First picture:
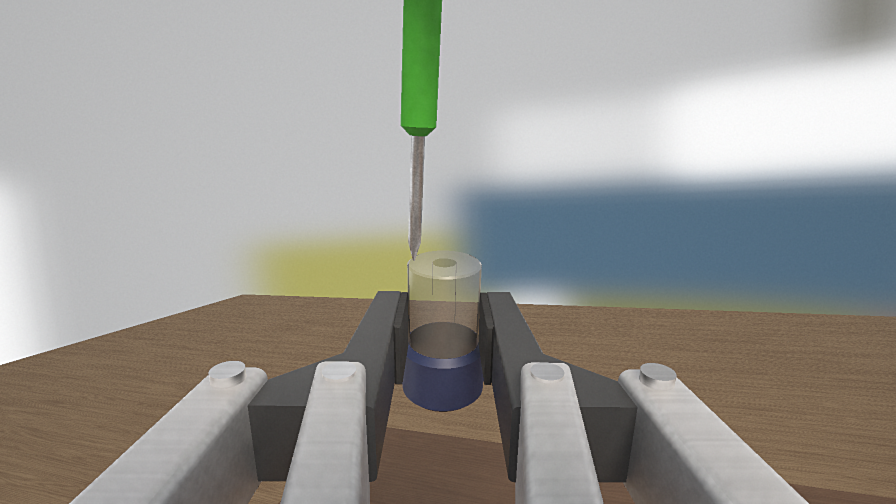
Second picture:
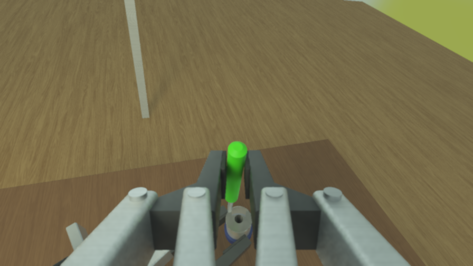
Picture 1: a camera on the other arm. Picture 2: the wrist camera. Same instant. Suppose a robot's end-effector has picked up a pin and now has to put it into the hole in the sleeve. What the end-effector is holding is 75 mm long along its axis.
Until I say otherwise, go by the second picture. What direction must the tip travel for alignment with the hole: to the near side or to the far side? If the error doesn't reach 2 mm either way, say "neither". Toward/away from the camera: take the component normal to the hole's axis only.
near side

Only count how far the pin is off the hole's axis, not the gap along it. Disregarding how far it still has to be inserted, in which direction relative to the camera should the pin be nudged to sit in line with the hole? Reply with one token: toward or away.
toward

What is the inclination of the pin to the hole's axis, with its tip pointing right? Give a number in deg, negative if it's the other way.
-3

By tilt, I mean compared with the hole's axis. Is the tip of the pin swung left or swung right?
It's swung left.
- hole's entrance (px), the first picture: (444, 262)
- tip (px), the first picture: (413, 260)
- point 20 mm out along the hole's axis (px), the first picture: (445, 167)
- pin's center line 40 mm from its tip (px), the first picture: (421, 48)
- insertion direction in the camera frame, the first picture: [-0.02, 0.94, 0.35]
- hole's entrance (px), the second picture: (238, 218)
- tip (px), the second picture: (229, 212)
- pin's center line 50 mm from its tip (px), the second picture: (234, 176)
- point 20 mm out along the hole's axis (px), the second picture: (239, 208)
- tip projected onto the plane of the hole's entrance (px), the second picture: (229, 212)
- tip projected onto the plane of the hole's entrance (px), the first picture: (413, 266)
